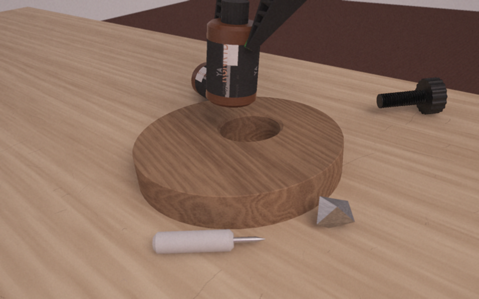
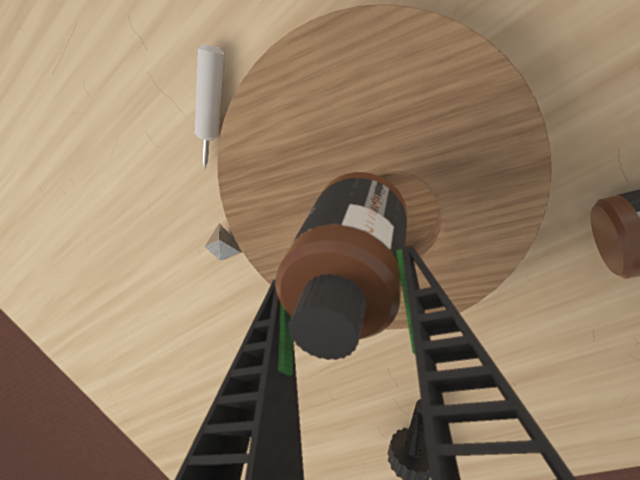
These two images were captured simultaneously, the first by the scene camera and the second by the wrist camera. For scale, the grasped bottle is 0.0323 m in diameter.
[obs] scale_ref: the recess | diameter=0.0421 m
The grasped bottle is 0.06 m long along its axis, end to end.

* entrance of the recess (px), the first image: (250,126)
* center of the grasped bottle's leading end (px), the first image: (230,99)
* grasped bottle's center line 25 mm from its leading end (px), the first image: (232,61)
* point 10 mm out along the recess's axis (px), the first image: (249,113)
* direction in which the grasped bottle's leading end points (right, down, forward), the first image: [-0.05, 0.89, 0.46]
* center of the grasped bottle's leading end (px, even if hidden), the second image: (361,212)
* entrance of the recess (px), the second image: (390,223)
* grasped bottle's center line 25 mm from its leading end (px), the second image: (349,249)
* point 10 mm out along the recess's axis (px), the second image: (388,232)
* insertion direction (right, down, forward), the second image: [0.25, -0.40, 0.88]
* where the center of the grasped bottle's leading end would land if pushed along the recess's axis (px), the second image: (370,192)
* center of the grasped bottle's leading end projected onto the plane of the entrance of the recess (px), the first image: (233,134)
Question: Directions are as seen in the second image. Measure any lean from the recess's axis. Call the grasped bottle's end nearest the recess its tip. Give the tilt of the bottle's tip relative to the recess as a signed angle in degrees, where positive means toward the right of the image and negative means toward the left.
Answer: -2°
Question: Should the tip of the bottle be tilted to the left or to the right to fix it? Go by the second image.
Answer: The tip should be tilted to the right.
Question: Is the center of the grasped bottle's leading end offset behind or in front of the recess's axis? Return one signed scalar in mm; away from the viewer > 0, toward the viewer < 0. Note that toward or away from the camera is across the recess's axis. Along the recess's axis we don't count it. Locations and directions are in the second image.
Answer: -10.8
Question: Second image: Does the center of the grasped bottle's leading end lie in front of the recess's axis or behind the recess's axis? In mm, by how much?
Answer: in front, 10.8 mm
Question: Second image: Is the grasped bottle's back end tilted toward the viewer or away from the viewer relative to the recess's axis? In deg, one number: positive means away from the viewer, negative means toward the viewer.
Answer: 7
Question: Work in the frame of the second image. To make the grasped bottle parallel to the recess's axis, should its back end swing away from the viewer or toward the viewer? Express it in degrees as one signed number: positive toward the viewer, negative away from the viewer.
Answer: 7
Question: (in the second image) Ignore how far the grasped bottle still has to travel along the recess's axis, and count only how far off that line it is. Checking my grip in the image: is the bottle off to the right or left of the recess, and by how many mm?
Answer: Left, 11.8 mm
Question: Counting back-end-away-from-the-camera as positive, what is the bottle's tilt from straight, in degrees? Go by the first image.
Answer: 2 degrees
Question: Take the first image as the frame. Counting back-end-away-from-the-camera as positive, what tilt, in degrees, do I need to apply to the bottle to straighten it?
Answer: -2 degrees
